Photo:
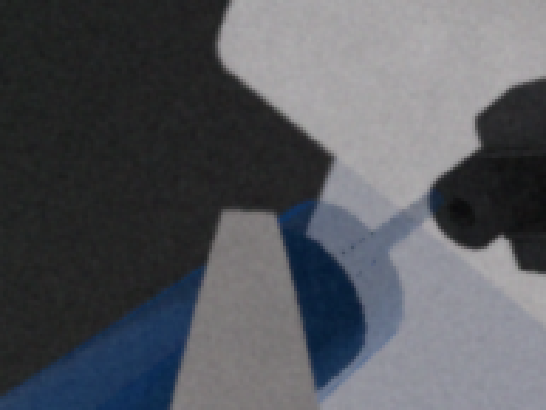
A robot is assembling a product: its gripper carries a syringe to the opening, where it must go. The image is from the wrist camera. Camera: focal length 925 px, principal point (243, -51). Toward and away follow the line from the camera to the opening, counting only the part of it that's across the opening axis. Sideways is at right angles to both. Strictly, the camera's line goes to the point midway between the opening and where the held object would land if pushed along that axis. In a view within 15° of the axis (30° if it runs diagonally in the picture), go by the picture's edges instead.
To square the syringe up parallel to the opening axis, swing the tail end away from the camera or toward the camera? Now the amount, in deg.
0°
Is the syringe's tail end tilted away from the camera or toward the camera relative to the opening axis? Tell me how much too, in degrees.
0°
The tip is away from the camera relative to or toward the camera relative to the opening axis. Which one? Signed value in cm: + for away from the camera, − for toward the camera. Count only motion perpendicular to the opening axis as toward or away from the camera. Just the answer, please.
-0.43
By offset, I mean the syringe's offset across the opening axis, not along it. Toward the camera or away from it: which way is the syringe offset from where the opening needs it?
Toward
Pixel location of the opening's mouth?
(461, 213)
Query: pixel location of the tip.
(436, 198)
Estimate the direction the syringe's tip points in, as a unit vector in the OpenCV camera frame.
[0.68, -0.23, 0.69]
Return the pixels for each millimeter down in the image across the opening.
6.6
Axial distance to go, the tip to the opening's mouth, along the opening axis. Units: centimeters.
0.71 cm
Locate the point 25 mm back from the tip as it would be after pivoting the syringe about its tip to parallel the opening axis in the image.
(336, 275)
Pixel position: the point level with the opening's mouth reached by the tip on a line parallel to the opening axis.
(460, 180)
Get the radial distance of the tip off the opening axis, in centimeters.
0.58
